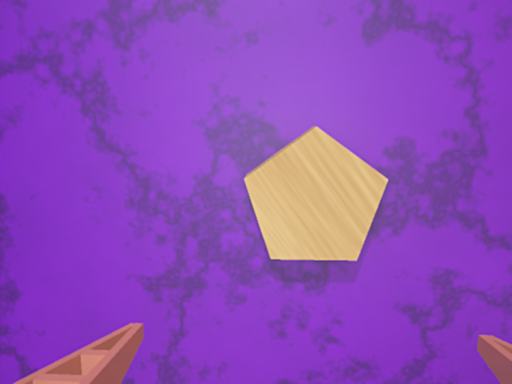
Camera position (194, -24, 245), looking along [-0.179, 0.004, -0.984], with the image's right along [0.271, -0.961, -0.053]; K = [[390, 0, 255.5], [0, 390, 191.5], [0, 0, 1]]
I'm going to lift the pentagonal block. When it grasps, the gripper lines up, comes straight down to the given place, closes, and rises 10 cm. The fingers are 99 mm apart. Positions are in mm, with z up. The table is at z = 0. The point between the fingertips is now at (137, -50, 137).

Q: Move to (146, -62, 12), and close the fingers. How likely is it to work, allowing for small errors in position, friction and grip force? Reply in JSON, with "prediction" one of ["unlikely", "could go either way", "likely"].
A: {"prediction": "likely"}
